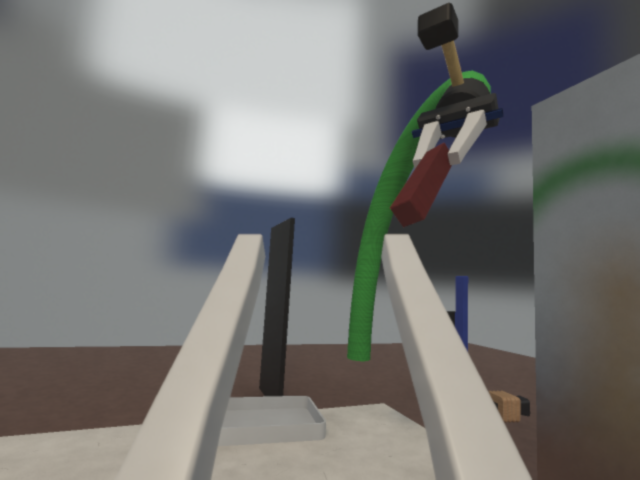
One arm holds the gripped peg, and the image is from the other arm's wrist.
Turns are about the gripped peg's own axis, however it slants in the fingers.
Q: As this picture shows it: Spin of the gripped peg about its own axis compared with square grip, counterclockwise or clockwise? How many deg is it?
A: 17.4 degrees counterclockwise
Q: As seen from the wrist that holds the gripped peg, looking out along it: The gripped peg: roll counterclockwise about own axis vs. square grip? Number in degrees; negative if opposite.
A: -17.4
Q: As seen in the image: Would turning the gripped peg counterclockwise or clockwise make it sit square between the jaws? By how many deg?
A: 17.4 degrees clockwise
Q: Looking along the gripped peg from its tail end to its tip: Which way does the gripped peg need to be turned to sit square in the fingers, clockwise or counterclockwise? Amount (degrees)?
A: 17.4 degrees counterclockwise
